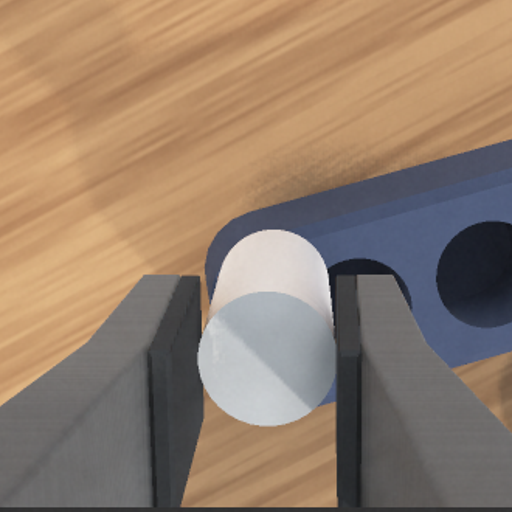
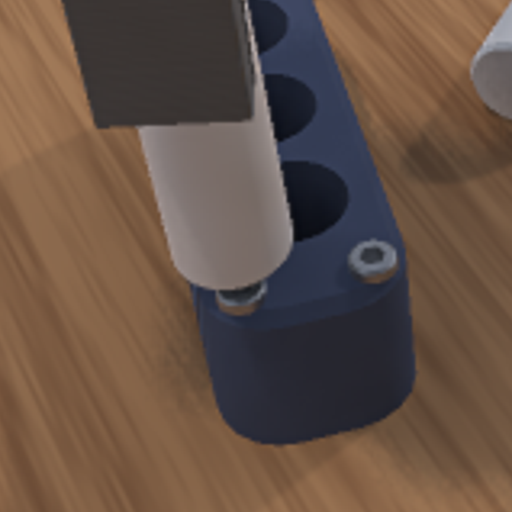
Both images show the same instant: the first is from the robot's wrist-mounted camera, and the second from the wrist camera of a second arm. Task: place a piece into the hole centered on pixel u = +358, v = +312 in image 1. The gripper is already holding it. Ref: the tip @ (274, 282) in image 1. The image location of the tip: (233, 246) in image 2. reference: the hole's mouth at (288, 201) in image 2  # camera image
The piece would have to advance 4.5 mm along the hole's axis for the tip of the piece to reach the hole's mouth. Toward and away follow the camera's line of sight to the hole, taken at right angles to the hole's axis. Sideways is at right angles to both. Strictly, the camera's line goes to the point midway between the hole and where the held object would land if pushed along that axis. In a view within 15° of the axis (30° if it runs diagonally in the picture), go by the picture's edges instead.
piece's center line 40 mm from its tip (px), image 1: (268, 347)
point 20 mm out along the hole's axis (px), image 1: (378, 347)
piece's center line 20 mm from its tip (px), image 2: (209, 144)
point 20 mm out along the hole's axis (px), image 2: (273, 91)
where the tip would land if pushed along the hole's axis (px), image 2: (237, 270)
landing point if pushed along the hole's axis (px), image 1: (271, 275)
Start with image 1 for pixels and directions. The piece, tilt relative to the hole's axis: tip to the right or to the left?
right
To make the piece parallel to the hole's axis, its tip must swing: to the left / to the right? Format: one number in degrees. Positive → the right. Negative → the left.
-5
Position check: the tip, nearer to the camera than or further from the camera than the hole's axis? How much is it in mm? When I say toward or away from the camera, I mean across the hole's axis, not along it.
nearer, 11.5 mm
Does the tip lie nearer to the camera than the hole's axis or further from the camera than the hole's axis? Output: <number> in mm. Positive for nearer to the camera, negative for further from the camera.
+11.5
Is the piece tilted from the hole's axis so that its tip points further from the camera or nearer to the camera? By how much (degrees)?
further, 4°
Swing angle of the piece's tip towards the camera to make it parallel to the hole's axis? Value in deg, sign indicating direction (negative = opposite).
+4
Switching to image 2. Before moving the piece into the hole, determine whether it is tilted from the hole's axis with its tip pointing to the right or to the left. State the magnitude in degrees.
right, 3°
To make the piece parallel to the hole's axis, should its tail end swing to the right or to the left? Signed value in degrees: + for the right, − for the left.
+3
